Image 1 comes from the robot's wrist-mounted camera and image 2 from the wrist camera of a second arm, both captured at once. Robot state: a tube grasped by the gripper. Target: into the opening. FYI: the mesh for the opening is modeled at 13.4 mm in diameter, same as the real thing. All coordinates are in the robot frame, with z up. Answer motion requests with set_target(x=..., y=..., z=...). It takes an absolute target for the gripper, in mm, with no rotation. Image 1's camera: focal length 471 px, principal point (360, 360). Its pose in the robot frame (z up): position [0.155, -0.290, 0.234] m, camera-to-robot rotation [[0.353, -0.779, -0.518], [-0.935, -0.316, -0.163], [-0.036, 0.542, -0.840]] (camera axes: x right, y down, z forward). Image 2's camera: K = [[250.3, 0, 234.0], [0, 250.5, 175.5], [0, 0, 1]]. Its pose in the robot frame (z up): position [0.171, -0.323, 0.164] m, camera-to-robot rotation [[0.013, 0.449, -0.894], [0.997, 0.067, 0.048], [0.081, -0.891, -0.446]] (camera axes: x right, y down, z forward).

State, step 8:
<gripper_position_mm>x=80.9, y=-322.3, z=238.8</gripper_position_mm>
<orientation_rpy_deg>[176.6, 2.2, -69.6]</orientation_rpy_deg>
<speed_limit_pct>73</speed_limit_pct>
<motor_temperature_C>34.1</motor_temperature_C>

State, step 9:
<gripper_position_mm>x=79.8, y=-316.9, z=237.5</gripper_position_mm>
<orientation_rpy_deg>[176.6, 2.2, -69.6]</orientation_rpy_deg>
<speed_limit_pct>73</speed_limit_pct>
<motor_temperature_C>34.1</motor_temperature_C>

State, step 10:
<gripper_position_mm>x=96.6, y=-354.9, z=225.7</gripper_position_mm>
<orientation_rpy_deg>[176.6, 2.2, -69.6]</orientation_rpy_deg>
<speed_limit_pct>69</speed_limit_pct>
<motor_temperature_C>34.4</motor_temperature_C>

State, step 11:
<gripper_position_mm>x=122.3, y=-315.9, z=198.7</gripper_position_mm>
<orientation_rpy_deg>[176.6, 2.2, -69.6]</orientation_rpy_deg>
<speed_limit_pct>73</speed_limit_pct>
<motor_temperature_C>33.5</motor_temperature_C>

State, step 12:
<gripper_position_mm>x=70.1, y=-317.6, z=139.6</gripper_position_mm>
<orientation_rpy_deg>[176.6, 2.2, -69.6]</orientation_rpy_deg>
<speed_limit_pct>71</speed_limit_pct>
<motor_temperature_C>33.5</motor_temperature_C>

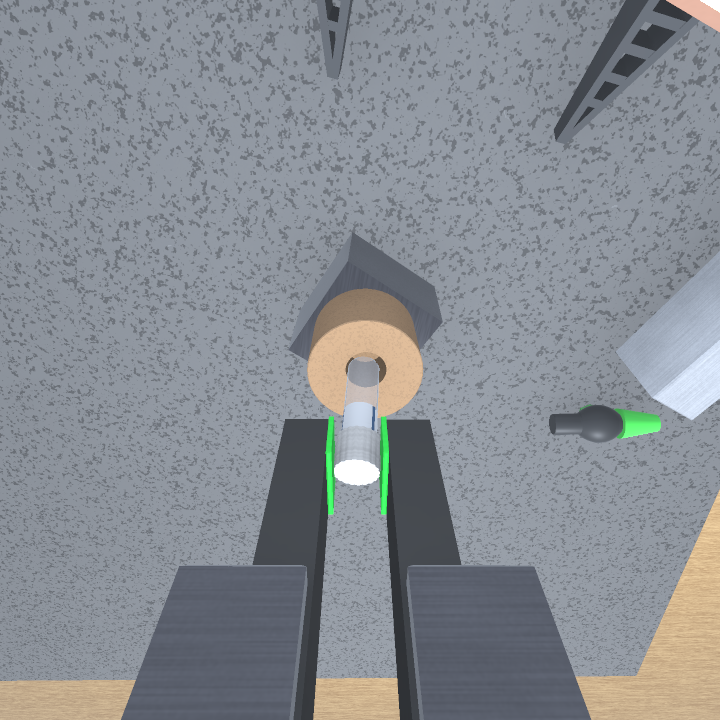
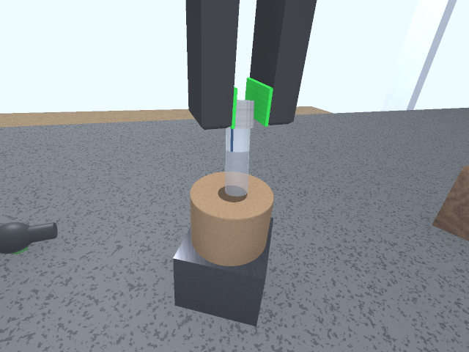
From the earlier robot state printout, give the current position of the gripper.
x=70.1, y=-317.6, z=139.6
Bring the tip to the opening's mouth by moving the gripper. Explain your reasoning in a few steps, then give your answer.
Now at x=70.1, y=-317.6, z=139.6
Move by x=-2.0, y=-1.5, z=-1.6
x: 70.1 - 2.0 = 68.1
y: -317.6 - 1.5 = -319.1
z: 139.6 - 1.6 = 138.0
So: set_target(x=68.1, y=-319.1, z=138.0)
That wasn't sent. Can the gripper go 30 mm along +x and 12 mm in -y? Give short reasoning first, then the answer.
Now at x=70.1, y=-317.6, z=139.6
Move by x=30.0, y=-12.0, z=0.0
x: 70.1 + 30.0 = 100.1
y: -317.6 - 12.0 = -329.6
z: 139.6 + 0.0 = 139.6
So: set_target(x=100.1, y=-329.6, z=139.6)
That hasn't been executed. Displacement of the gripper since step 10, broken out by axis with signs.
x=-26.5, y=37.3, z=-86.1
